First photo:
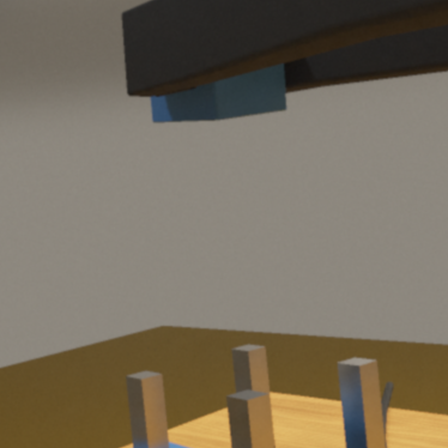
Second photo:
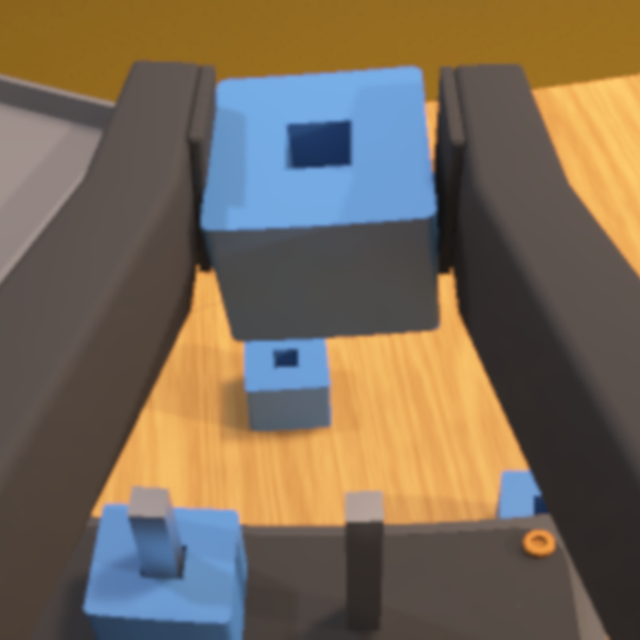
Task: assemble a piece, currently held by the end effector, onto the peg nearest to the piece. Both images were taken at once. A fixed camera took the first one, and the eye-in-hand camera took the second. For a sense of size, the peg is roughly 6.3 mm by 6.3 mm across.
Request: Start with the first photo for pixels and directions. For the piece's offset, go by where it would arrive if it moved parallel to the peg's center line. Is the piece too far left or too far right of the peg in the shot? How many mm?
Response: Left, 2 mm
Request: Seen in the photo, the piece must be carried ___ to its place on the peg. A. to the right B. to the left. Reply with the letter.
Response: A
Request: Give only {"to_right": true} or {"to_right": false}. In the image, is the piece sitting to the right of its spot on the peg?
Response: {"to_right": false}
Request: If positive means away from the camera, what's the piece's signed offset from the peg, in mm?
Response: -4 mm
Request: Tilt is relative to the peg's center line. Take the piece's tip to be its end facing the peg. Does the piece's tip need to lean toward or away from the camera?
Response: It needs to lean toward the camera.
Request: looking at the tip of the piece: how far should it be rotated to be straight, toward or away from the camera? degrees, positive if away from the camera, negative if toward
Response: -7°
